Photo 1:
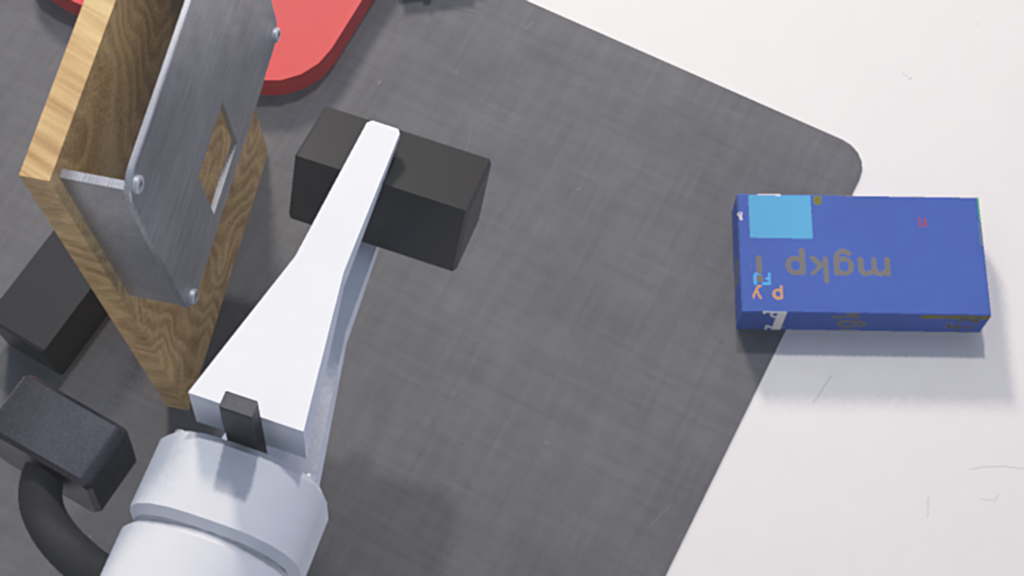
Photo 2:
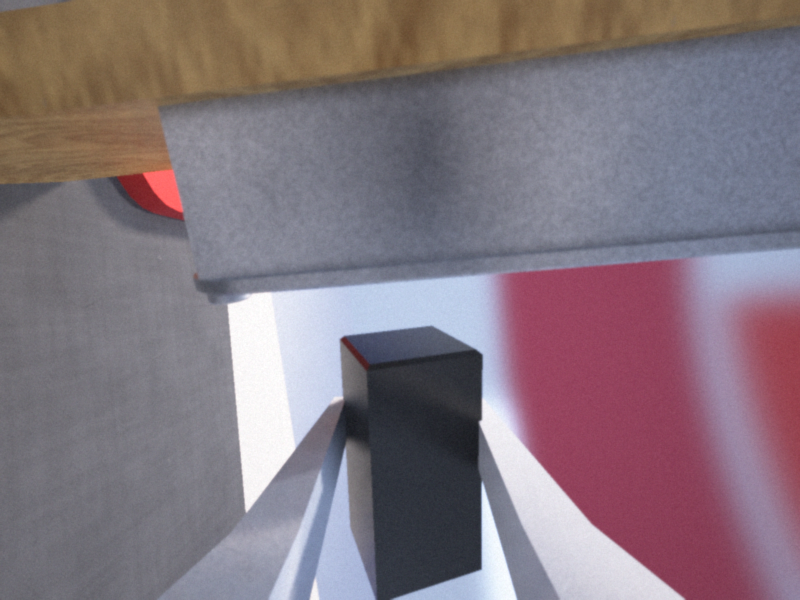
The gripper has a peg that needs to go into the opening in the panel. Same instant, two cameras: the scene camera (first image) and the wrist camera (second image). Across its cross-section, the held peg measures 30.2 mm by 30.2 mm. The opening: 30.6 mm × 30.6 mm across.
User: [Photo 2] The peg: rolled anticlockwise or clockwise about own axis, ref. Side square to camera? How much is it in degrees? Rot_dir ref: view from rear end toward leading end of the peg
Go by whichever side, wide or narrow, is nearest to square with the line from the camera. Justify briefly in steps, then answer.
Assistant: Across its leading end, its midline runs from (355, 348) to (451, 336)
Square to the camera, that would run from (354, 343) to (456, 340)
So it's rolled about 20° clockwise
So: 20° clockwise
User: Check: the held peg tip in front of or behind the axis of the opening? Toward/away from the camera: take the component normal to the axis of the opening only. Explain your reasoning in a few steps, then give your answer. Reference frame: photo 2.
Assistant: Photo 2: leading end at (405, 341), opening at (393, 229)
Photo 1: leading end at (306, 161), opening at (218, 158)
Let g be the gap along the axis, d the offset away from photo 2's camera, and s the offset to the right in photo 2
s ≈ 0.0 mm
In photo 2 it looks 30.3 mm out along the axis: 0.99 g - 0.12 d = 30.3
In photo 1 it looks -5.0 mm across the axis (down is positive): -0.86 d - 0.51 s = -5.0
Solving: g = 31.3 mm, d = 5.8 mm
So: Behind
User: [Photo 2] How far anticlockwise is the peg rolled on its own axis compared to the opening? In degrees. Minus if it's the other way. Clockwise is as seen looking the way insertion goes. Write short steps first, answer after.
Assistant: Across its leading end, its midline runs from (355, 348) to (451, 336)
Matched to the opening, that would run from (354, 342) to (457, 341)
So it's rolled about 24° clockwise
So: -24
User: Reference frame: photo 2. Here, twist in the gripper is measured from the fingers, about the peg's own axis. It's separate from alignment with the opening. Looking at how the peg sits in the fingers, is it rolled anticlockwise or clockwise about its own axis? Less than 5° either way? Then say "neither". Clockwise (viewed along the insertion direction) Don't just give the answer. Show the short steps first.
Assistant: Across its leading end, its midline runs from (355, 348) to (451, 336)
Square in the fingers, that would run from (354, 343) to (456, 340)
So it's rolled about 20° clockwise
So: Clockwise
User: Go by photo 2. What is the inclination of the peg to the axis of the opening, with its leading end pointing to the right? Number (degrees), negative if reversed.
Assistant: +4
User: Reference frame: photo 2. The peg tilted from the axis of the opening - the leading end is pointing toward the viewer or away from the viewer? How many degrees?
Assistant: 6° away
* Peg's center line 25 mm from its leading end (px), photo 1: (370, 182)
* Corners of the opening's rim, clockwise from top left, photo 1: (222, 101), (236, 142), (214, 214), (198, 176)
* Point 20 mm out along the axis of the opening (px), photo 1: (271, 168)
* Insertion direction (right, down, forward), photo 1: [-0.98, -0.19, 0.09]
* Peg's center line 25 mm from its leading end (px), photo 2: (407, 427)
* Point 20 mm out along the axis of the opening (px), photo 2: (401, 308)
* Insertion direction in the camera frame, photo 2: [-0.10, -0.95, -0.28]
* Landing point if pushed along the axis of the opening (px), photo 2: (393, 226)
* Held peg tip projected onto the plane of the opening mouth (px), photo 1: (222, 145)
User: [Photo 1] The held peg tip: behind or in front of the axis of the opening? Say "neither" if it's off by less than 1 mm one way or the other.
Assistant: Behind
